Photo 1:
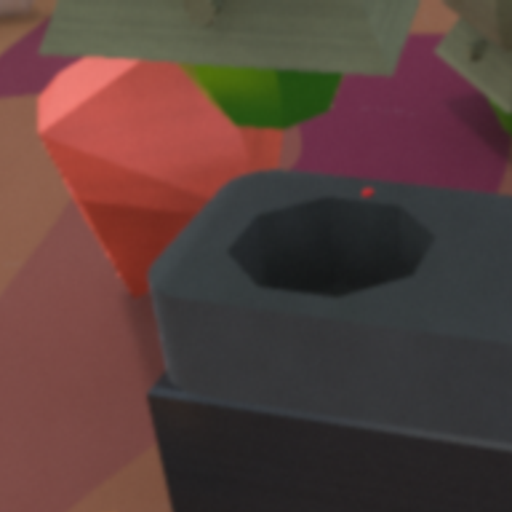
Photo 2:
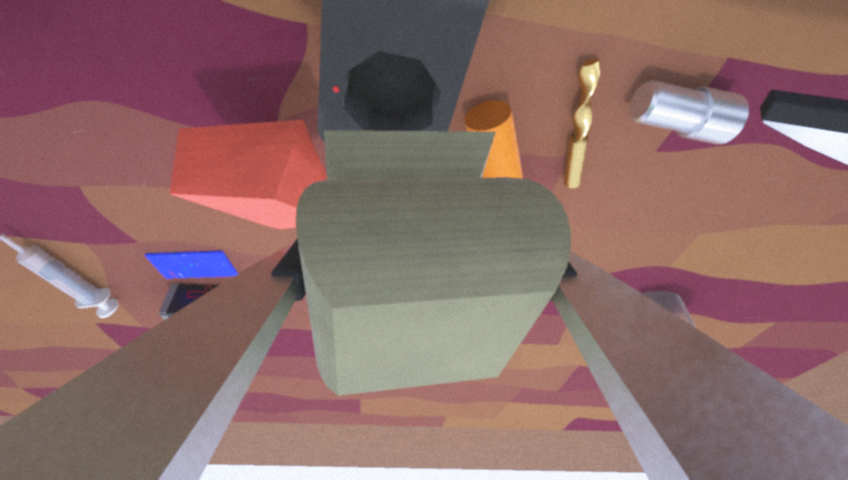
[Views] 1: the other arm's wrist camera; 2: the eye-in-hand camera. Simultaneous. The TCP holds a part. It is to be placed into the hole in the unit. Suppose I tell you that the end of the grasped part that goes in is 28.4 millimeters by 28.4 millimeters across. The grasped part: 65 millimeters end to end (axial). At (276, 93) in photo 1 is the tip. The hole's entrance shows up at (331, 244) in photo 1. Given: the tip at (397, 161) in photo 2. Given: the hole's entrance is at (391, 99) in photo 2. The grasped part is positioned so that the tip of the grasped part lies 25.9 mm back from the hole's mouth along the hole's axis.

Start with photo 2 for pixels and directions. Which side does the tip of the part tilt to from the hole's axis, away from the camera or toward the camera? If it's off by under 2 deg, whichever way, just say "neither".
neither
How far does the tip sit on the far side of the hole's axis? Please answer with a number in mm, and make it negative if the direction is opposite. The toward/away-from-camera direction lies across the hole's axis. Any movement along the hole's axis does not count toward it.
+5.7
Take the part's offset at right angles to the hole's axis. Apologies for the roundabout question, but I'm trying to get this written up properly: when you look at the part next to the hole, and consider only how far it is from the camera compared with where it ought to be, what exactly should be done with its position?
Move it closer to the camera
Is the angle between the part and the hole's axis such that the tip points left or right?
left
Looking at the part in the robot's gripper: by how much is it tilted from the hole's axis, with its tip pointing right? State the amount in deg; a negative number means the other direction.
-9
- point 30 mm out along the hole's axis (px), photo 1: (315, 58)
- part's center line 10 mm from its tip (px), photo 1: (265, 29)
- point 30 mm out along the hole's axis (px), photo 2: (386, 154)
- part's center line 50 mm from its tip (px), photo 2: (422, 294)
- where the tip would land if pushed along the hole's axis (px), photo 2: (400, 114)
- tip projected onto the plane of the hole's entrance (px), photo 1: (293, 251)
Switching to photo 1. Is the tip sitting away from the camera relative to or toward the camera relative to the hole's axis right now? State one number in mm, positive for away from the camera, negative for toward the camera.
-1.6
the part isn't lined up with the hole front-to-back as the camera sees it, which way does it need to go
back, away from the camera
